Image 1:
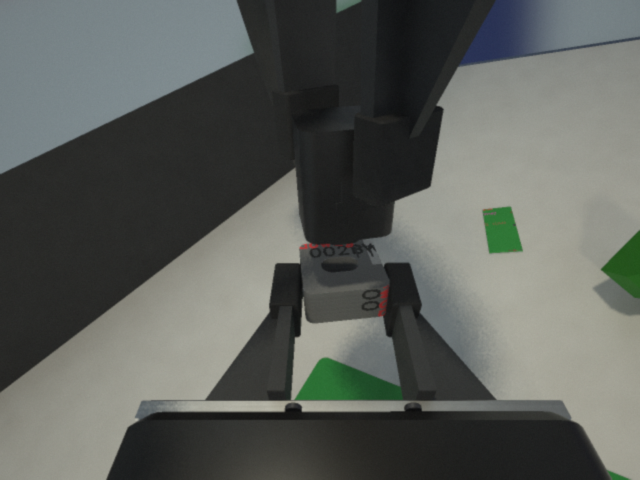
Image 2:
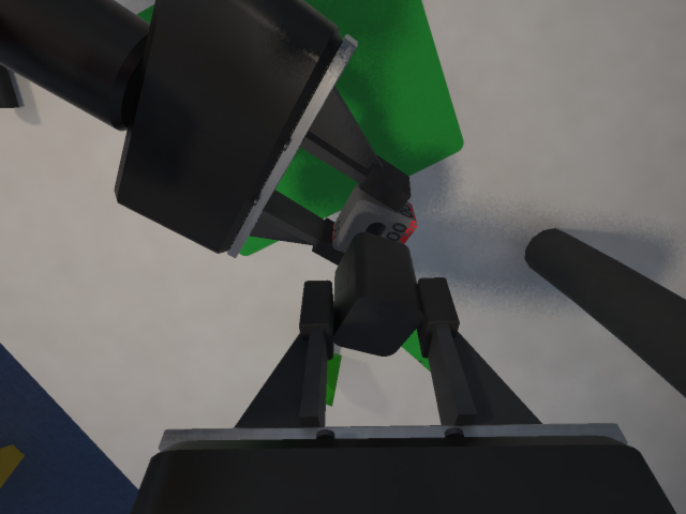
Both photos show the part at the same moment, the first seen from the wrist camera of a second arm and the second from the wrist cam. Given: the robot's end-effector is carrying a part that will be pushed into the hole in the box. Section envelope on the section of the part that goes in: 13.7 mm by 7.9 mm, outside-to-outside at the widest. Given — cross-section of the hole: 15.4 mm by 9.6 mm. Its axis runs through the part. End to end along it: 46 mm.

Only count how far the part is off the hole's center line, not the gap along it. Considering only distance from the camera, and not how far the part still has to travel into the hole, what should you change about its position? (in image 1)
Move it farther from the camera

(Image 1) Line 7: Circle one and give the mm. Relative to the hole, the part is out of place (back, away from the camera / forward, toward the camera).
Forward, toward the camera, 2.4 mm

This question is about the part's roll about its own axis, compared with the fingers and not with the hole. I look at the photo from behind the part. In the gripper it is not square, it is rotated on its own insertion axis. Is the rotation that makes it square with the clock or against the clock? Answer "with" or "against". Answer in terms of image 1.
against

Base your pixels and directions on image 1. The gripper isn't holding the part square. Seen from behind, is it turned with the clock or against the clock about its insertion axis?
It's turned with the clock.

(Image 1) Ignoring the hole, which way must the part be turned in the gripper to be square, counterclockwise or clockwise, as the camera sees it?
It must be turned counterclockwise in the gripper.

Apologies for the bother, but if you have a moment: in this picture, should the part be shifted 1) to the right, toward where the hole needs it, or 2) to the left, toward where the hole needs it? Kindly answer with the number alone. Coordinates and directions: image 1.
2

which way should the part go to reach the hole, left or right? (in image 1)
left

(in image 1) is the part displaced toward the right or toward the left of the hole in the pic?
toward the right
